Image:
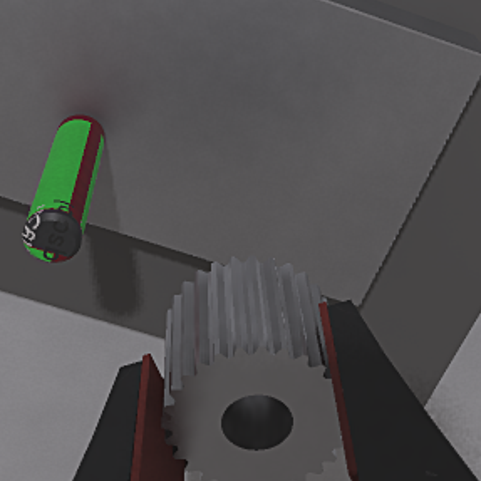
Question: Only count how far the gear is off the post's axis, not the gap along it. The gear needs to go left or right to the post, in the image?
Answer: Left
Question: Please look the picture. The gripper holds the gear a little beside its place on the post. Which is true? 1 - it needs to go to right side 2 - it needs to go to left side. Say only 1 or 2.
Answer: 2
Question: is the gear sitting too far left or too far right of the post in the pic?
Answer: too far right
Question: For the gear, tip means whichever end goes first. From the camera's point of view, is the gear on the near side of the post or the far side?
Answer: The far side.
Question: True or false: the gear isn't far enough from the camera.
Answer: False
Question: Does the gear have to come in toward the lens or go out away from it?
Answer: in
